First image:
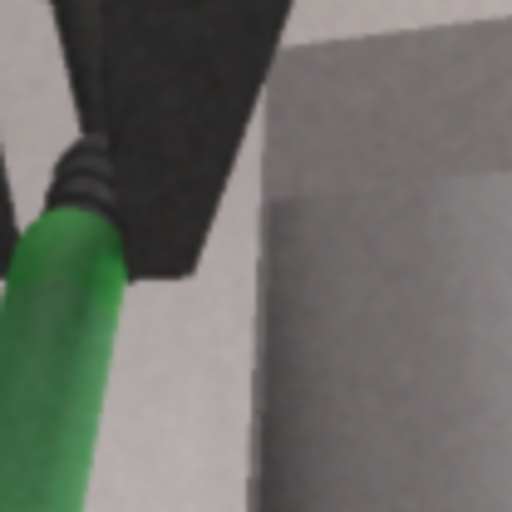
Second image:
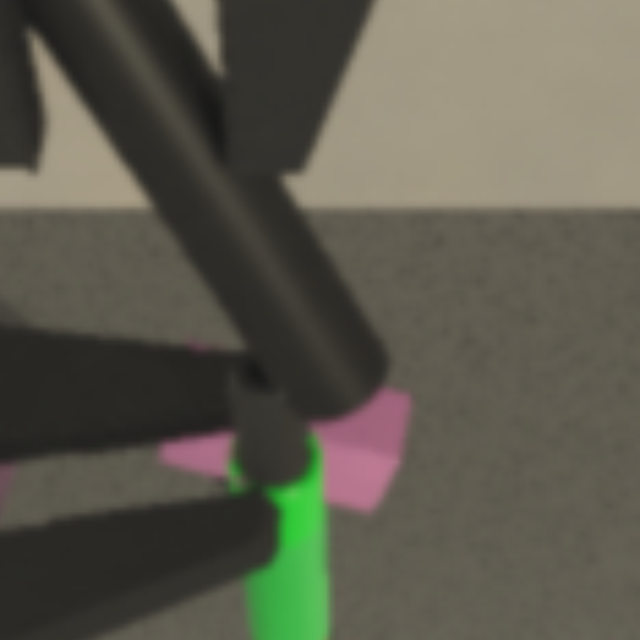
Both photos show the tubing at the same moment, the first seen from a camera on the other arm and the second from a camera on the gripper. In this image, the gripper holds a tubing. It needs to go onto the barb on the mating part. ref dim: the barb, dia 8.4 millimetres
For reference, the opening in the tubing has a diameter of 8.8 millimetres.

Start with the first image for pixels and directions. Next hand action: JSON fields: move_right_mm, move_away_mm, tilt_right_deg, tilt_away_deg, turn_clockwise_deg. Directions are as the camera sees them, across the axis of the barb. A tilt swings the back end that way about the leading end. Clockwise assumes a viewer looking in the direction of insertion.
{"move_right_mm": -6.3, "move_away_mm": -6.3, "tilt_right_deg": 20, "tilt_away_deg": 21, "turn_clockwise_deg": 0}

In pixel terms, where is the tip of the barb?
[96, 161]

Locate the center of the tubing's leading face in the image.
[147, 201]

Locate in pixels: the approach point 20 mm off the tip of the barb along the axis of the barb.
[114, 87]

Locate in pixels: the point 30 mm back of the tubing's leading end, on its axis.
[99, 11]

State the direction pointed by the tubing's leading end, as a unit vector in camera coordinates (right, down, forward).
[0.25, 0.81, -0.53]

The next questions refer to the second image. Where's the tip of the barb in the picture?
[266, 366]

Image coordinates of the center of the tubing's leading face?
[339, 380]

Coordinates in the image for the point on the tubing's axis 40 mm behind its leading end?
[144, 78]

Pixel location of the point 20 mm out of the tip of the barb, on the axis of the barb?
[256, 262]

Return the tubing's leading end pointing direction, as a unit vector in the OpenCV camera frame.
[0.41, 0.70, 0.59]

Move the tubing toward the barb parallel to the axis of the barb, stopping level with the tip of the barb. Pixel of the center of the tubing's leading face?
[340, 407]

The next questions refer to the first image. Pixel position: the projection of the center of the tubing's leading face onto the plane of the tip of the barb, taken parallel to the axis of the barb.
[143, 225]

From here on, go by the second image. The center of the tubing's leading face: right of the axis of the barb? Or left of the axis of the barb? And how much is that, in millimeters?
right, 7.2 mm

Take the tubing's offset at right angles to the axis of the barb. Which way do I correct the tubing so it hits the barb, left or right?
left
